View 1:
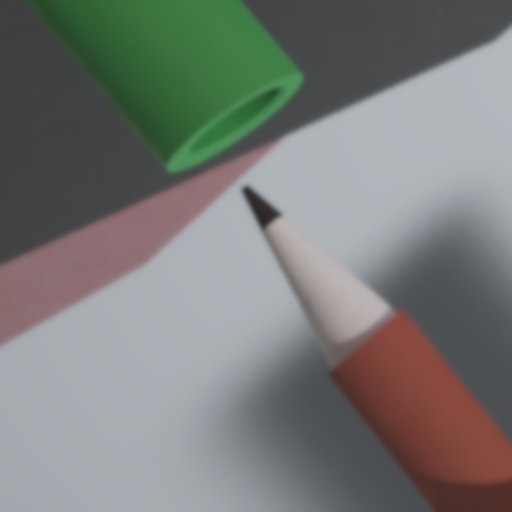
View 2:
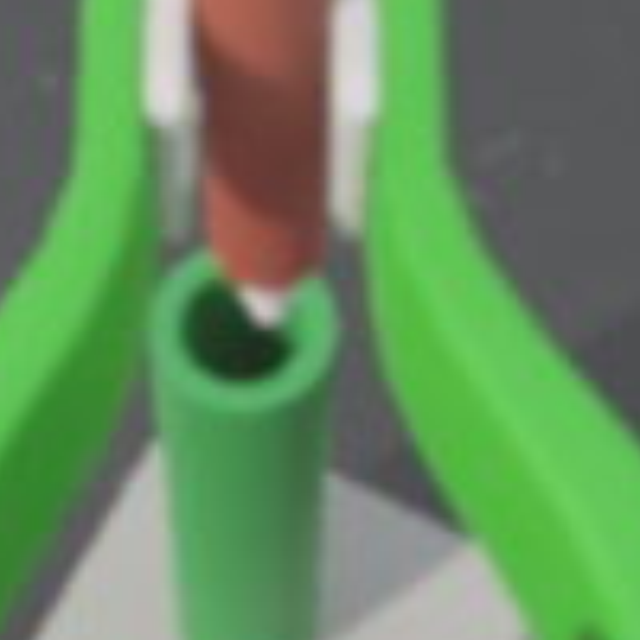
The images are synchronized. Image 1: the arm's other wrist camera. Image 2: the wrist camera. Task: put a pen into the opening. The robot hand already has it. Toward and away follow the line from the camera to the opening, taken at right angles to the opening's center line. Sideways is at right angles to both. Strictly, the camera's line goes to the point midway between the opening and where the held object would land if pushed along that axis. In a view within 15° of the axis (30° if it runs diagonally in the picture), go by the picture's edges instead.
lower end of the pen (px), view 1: [244, 186]
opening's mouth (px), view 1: [238, 121]
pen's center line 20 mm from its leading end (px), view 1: [378, 357]
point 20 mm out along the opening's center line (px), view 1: [370, 280]
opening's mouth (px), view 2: [242, 325]
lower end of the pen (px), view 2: [272, 328]
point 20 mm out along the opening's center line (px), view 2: [240, 207]
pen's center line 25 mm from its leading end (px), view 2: [267, 201]
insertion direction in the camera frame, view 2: [0.00, 0.51, 0.86]
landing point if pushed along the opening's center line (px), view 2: [272, 358]
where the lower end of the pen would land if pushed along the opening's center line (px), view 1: [205, 140]
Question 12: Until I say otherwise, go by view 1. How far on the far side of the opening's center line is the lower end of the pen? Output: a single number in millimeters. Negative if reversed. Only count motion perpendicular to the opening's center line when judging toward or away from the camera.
-1.8
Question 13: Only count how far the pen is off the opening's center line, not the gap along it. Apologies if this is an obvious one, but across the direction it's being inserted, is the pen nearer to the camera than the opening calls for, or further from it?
nearer
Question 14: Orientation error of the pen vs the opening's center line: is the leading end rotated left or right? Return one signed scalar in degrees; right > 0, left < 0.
1
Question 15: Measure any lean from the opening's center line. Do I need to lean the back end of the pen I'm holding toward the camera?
No.
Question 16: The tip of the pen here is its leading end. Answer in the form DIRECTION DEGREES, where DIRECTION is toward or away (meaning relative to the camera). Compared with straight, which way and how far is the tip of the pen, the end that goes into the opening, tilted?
away 5
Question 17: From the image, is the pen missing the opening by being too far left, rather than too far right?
Yes
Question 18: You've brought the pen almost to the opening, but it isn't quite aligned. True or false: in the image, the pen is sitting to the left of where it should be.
True
